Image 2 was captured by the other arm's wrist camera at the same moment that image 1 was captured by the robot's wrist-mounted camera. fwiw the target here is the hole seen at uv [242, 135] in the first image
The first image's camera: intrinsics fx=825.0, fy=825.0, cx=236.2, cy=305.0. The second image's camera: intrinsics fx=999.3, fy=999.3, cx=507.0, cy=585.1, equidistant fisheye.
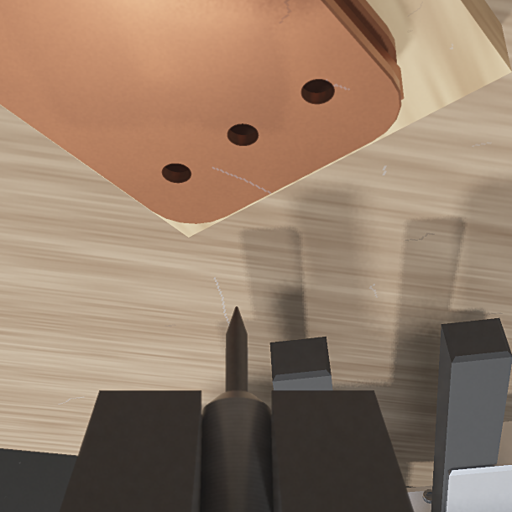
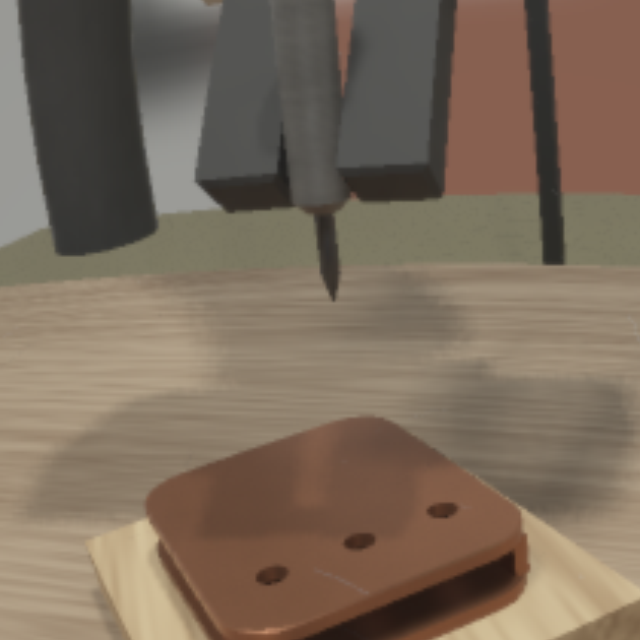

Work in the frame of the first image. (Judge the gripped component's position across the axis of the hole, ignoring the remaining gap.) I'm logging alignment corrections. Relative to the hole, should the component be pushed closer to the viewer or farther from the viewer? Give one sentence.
It should be pushed farther from the viewer.
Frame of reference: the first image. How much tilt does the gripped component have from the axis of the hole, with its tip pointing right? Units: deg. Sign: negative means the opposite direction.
-2
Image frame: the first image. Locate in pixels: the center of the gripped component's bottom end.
(236, 307)
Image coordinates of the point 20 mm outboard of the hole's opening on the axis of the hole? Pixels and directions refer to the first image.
(239, 220)
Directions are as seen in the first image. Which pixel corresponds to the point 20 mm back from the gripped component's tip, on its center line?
(236, 429)
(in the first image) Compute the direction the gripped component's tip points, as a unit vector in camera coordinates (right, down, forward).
[0.00, -0.84, 0.54]
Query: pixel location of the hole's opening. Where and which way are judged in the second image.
(359, 541)
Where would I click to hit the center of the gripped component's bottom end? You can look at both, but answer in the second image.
(334, 301)
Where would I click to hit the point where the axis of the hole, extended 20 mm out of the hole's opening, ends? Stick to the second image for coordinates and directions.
(341, 439)
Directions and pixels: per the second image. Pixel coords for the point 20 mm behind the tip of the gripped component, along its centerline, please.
(320, 183)
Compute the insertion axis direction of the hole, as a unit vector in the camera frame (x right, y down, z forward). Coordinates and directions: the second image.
[0.08, 0.83, 0.55]
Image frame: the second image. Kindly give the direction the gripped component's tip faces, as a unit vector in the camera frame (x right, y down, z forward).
[0.05, 0.83, 0.56]
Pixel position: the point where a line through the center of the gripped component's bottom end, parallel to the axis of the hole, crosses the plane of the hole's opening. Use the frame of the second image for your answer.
(369, 522)
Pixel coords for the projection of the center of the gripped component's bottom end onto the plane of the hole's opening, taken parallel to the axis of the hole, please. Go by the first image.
(243, 108)
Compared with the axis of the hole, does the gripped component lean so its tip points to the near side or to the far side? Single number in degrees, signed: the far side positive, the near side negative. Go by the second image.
0
